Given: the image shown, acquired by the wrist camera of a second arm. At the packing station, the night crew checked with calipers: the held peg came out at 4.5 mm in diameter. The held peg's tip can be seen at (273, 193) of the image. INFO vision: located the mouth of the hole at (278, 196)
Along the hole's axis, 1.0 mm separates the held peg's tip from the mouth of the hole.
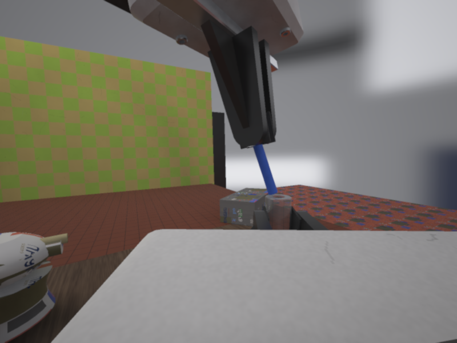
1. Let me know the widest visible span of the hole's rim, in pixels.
12 px
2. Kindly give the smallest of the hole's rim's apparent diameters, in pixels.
2 px
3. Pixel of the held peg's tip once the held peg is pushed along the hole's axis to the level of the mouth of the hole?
(273, 195)
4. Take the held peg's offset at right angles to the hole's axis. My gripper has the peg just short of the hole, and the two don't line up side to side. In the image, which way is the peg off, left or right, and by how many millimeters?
Left, 2.4 mm
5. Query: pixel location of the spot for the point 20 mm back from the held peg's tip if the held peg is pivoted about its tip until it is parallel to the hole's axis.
(273, 150)
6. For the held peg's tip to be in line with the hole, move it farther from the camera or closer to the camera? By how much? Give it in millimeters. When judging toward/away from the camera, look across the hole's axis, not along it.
closer, 1.9 mm
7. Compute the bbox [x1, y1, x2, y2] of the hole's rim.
[272, 195, 284, 197]
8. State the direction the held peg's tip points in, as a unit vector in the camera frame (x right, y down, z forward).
[0.32, 0.95, 0.05]
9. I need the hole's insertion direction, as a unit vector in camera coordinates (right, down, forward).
[0.00, 1.00, 0.08]
